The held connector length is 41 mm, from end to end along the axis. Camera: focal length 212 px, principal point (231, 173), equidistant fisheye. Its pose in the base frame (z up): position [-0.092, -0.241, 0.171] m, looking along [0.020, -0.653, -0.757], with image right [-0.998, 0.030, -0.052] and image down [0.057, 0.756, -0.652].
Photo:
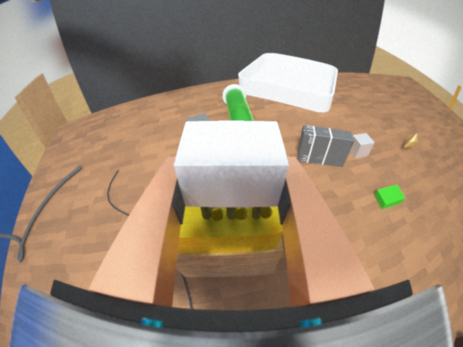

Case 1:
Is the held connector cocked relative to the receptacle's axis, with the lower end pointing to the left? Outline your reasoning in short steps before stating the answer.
Lower end at (231, 205)
30 mm back along its center line: (231, 162)
If it were straight, that would be at (227, 164)
The difference has a component of 4.1 px to the right
At about 2.56 px/mm, that's 4.1 / 2.56 = 1.6 mm
Its tail end leans asin(1.6 / 30) = 3° that way, so its lower end points to the left
=> yes
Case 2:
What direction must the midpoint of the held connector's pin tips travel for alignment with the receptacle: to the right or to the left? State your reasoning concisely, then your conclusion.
Lower end at (231, 205), receptacle at (240, 203)
Gap along the axis ≈ 2.2 mm
Pushed straight in, it lands at (231, 207)
Its miss has a component of 8.7 px to the left
Scale that way ≈ 1.96 px/mm
Offset = 8.7 / 1.96 = 4.4 mm
=> right
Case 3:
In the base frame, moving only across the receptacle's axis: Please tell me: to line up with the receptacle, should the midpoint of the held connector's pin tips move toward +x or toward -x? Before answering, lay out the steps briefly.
Move to the right ≈ 4.5 mm, along [-1.00, -0.01, 0.00]
Move further from the camera ≈ 2.3 mm, along [0.01, -1.00, 0.00]
x: 4.5 × -1.0 + 2.3 × 0.01 = -4.5 mm
=> -x
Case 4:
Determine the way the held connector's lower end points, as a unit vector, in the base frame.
[0.05, 0.03, -1.00]
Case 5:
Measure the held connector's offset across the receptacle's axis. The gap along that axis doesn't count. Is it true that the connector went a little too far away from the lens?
No
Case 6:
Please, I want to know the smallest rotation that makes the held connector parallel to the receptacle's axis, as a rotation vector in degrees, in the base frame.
[-2, 3, 0]
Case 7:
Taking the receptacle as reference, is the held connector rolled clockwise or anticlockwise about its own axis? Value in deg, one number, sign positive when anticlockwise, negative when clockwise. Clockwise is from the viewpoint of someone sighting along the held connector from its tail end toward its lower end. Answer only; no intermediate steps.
-2
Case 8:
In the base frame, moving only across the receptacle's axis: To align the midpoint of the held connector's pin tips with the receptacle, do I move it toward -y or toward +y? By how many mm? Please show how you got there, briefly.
Move to the right ≈ 4.5 mm, along [-1.00, -0.01, 0.00]
Move further from the camera ≈ 2.3 mm, along [0.01, -1.00, 0.00]
y: 4.5 × -0.01 + 2.3 × -1.0 = -2.3 mm
=> 2.3 mm -y
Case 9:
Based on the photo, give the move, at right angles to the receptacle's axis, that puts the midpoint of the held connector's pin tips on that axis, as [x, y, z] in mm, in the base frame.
[-4.4, -2.4, 0.0]
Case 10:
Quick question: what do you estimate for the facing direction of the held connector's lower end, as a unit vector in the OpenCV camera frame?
[0.00, 0.68, 0.74]
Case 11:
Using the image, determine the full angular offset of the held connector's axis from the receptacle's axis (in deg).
4
